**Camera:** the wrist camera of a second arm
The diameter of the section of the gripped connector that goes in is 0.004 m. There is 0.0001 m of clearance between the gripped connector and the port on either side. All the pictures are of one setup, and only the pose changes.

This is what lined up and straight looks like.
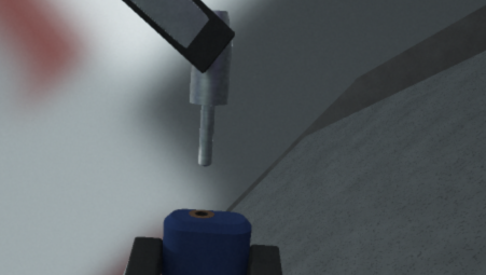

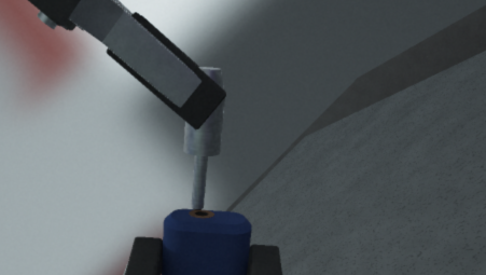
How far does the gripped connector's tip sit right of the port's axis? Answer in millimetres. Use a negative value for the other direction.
-1

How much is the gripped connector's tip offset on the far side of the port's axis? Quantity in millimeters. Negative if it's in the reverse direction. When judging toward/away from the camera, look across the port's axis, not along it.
+2

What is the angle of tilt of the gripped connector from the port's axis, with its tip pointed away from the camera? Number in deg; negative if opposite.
+1
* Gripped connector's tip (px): (197, 208)

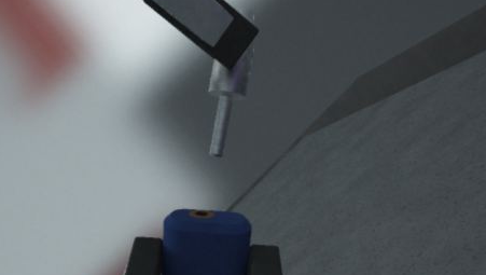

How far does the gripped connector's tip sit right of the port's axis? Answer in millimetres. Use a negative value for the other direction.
+3

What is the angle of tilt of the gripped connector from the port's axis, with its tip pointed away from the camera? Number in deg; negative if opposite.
-18
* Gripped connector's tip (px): (215, 156)

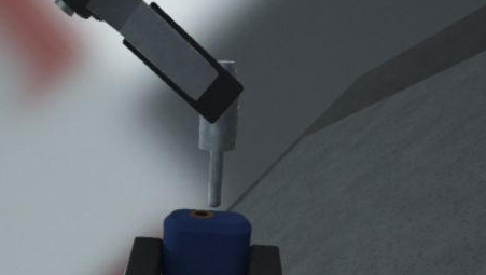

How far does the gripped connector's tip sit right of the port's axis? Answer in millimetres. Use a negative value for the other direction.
+4

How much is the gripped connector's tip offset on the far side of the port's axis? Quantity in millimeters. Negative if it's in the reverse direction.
0

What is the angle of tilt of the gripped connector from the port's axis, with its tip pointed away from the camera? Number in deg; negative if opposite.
0
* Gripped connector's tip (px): (214, 206)

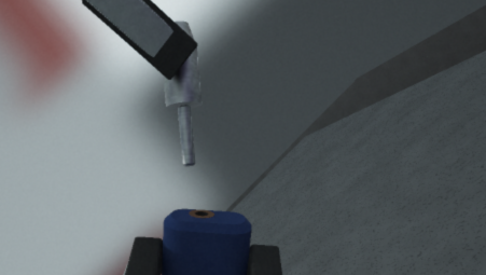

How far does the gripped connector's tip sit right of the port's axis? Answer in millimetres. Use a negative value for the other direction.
-5

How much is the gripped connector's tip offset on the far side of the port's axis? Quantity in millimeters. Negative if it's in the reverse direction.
+3

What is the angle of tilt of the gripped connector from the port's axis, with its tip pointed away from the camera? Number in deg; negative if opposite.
-19
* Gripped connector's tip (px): (189, 165)

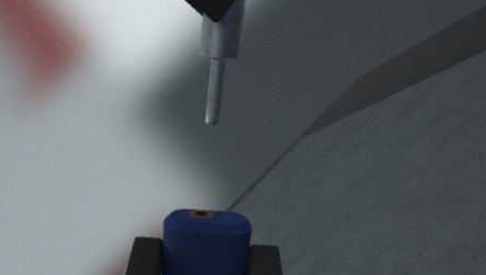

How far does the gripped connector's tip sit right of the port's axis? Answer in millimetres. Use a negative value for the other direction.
+1

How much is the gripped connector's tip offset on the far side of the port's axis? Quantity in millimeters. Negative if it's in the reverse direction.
0

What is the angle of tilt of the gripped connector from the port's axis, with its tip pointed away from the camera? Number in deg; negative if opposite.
-1
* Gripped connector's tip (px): (211, 124)

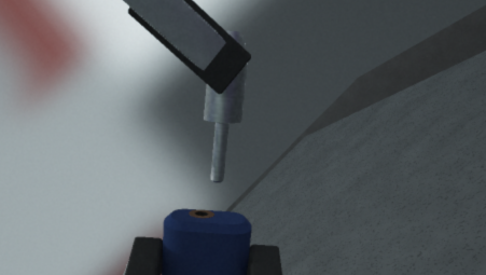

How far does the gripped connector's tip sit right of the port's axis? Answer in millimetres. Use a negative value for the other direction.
+4

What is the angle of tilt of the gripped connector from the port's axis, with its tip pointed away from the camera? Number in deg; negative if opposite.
-2
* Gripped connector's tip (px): (216, 181)

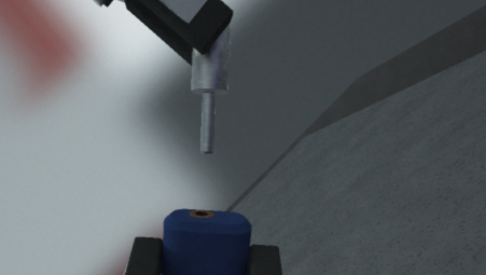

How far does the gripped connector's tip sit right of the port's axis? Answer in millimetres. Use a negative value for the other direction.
0

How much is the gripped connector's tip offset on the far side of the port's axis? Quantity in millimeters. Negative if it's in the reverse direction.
+2

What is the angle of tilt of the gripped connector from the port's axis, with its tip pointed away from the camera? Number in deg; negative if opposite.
-17
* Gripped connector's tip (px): (206, 153)
